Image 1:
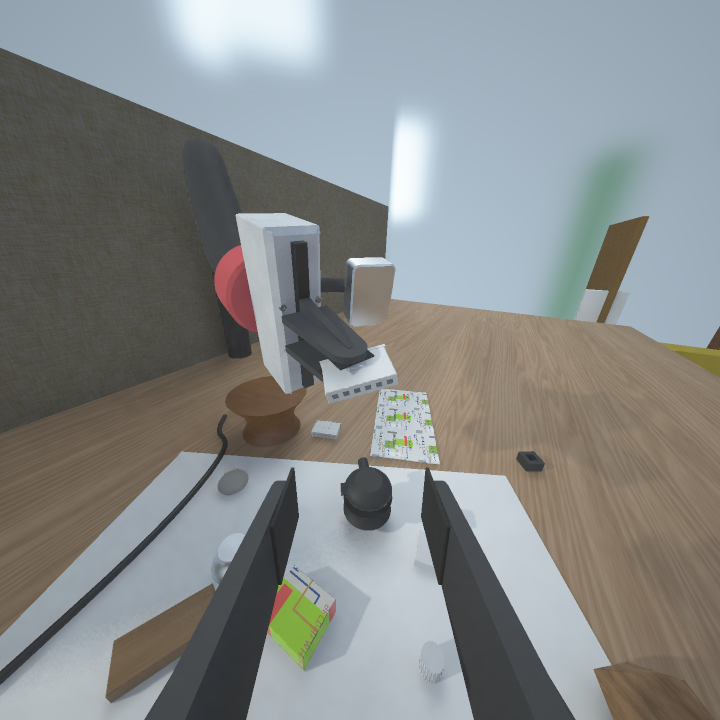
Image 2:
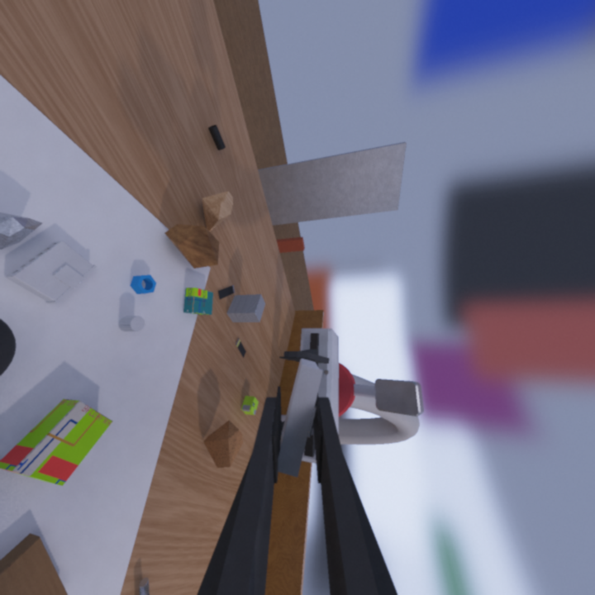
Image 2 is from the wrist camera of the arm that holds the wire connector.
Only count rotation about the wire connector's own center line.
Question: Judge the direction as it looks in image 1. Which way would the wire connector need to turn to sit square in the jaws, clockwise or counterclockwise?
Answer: clockwise
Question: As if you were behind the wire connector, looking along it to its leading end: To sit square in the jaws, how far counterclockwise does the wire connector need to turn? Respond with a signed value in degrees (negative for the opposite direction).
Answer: +15
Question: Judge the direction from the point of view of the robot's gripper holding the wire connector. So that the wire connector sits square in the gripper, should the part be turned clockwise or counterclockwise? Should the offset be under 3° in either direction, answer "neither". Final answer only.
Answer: counterclockwise
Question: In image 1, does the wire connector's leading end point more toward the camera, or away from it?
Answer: toward
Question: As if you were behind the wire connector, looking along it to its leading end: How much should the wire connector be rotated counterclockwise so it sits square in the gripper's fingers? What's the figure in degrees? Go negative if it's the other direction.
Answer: +15
